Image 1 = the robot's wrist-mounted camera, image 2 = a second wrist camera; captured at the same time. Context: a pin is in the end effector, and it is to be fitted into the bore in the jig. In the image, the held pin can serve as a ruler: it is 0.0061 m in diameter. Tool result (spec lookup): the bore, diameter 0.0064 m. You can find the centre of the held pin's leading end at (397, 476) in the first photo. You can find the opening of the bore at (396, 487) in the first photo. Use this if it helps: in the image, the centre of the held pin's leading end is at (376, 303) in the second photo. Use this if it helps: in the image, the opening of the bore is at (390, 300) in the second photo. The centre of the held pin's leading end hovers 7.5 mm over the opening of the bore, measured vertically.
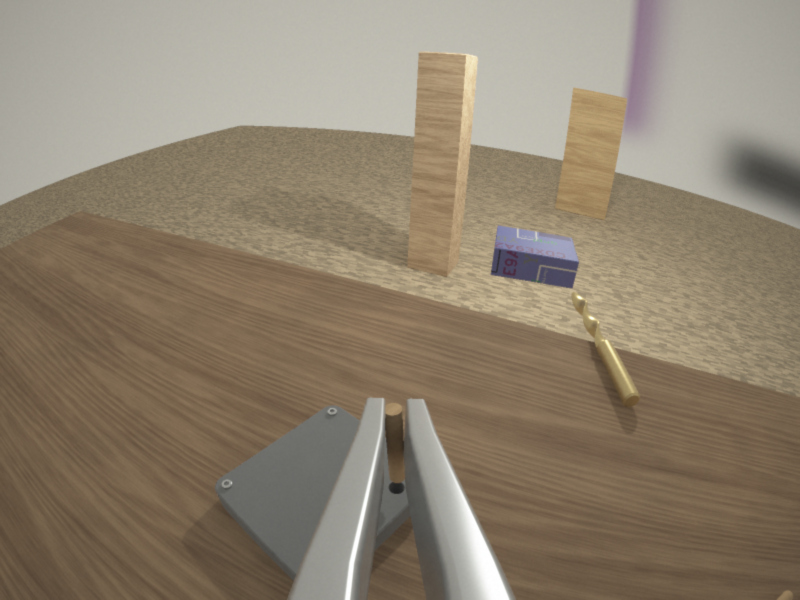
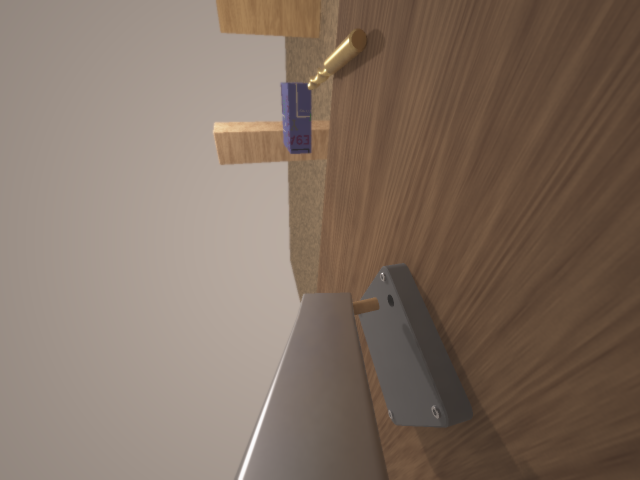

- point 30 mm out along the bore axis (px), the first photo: (399, 439)
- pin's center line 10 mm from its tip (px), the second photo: (357, 307)
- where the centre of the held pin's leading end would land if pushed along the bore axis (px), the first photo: (396, 487)
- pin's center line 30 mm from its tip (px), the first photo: (393, 420)

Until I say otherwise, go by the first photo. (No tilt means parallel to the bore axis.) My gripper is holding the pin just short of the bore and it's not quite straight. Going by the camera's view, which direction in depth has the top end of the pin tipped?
Away from the camera

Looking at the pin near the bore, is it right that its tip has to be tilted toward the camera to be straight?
No

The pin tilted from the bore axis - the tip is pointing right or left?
right

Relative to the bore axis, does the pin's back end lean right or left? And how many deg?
left, 5 degrees
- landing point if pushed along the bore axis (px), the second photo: (390, 300)
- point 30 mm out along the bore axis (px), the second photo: (332, 311)
